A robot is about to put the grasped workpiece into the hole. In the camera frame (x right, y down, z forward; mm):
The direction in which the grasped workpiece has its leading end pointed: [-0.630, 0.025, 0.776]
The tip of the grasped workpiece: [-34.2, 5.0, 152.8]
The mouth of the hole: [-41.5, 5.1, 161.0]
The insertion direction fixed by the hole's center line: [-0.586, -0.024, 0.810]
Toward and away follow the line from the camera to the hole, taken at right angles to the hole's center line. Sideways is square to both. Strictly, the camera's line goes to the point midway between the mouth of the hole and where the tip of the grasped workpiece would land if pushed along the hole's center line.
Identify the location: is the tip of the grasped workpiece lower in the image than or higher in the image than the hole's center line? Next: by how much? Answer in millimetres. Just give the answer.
Higher, 0.5 mm
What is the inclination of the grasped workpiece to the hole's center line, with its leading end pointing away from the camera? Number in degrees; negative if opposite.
-3
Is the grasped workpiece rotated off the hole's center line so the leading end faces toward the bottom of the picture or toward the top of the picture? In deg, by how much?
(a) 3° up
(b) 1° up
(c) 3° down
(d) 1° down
c
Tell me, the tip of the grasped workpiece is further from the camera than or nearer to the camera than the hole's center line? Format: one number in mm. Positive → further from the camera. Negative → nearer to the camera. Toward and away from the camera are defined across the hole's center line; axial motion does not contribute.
1.1
